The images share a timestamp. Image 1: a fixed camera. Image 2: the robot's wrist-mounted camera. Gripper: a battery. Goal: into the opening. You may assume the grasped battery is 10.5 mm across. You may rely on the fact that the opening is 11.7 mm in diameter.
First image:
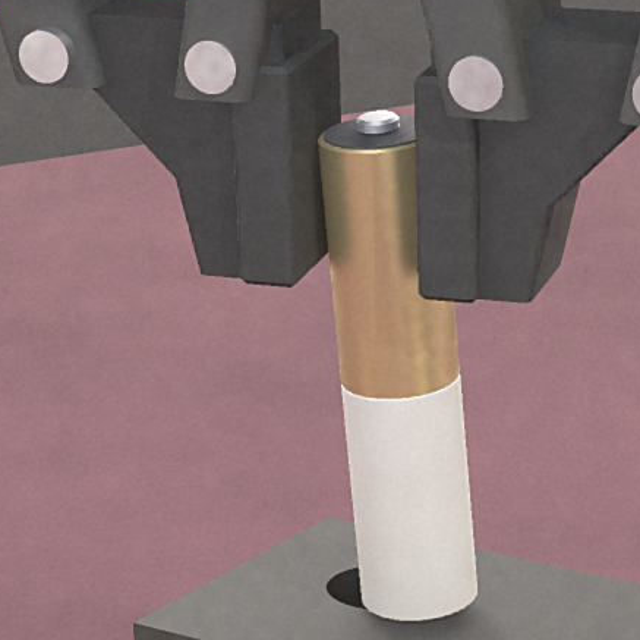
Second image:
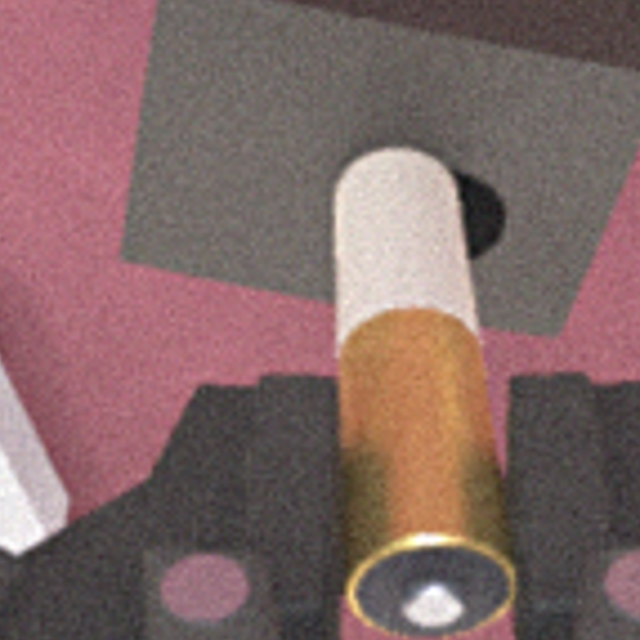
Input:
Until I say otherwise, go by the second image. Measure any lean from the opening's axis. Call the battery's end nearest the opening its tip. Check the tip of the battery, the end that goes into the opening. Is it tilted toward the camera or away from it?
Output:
Away from it

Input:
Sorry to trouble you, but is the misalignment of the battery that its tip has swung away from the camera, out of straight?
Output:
Yes

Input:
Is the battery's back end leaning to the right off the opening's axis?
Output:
Yes

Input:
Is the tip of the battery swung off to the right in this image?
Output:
No.

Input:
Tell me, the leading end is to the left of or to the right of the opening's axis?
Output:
Left

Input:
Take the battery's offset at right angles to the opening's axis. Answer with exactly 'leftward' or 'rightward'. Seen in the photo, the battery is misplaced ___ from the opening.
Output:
leftward

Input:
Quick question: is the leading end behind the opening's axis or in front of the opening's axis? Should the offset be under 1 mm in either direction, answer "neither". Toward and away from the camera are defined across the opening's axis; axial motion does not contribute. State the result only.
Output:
In front

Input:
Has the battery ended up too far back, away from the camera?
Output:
No
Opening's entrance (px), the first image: [389, 587]
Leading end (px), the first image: [420, 597]
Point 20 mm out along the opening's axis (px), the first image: [389, 378]
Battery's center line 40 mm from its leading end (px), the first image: [382, 175]
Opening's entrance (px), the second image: [441, 219]
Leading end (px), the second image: [396, 196]
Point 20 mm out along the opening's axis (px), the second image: [446, 385]
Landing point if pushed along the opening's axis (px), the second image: [396, 192]
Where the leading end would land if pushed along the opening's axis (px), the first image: [420, 605]
